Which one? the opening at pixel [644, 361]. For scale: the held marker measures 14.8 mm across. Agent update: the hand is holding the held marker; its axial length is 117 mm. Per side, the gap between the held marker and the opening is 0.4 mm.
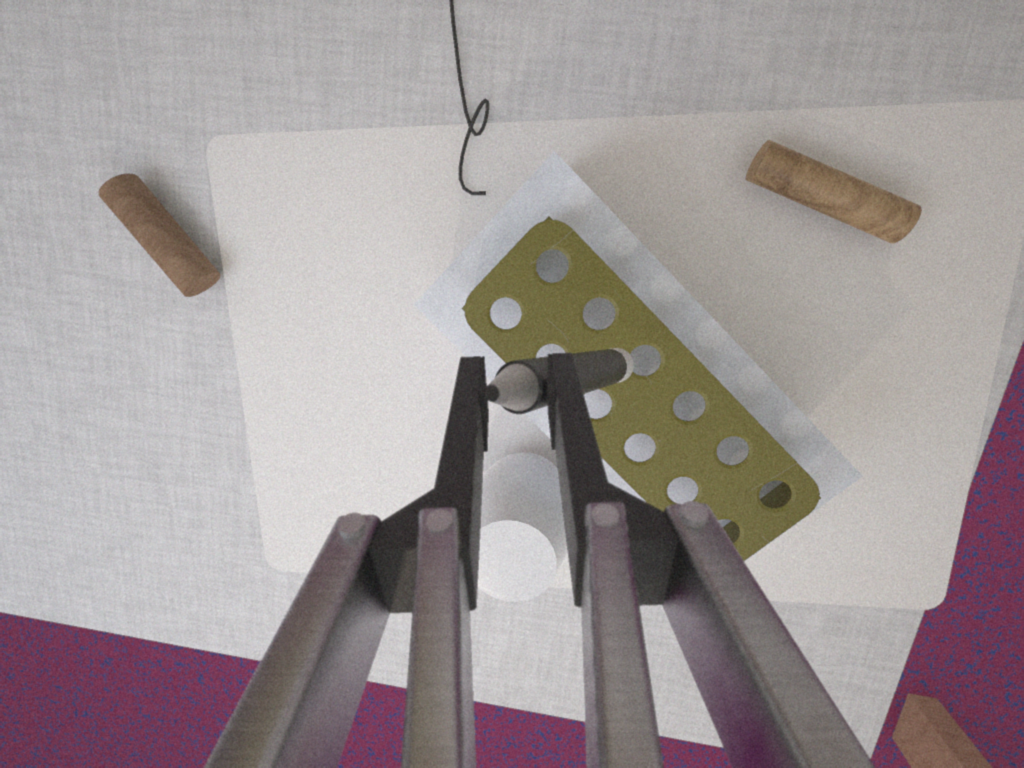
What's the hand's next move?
Tilt the held marker's rear end 20° right and 7° down in the image, pivoting on its leading end. Shift the held marker 15.7 mm right and 4.0 mm down in the image. Then guide it straight in.
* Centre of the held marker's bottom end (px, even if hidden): (617, 365)
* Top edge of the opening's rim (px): (645, 345)
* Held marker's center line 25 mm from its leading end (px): (599, 368)
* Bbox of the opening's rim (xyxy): [628, 345, 661, 376]
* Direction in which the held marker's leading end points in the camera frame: [0.46, -0.09, 0.88]
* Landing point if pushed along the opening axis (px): (612, 352)
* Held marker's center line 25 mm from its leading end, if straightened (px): (622, 378)
